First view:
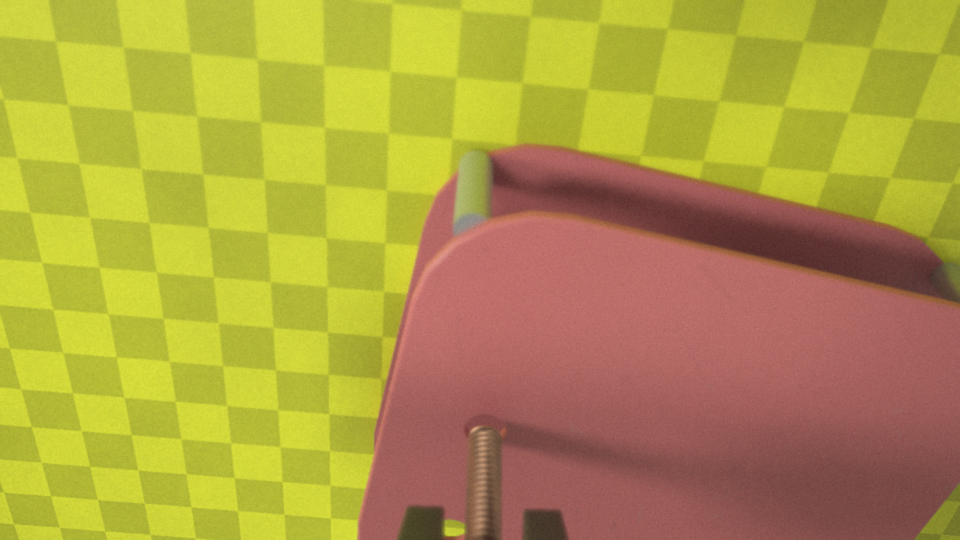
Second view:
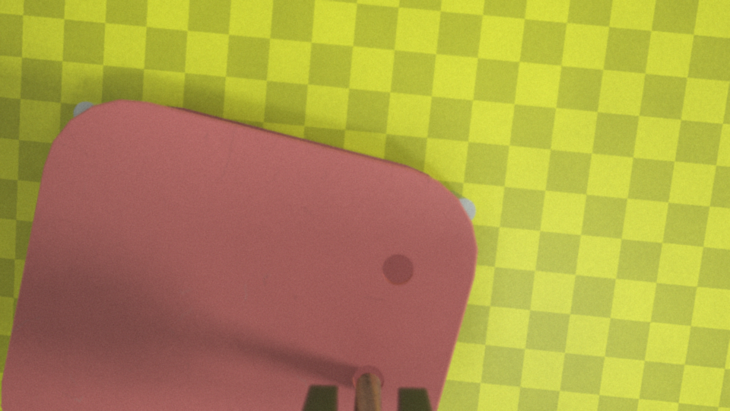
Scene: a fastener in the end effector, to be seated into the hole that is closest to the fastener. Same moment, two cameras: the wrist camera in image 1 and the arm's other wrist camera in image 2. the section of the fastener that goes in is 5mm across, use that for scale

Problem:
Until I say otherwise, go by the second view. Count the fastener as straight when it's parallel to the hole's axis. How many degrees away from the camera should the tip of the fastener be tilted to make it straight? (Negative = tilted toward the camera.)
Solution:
-2°
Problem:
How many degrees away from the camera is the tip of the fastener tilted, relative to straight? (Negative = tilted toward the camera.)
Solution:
2°
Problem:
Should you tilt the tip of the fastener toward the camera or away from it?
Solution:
toward
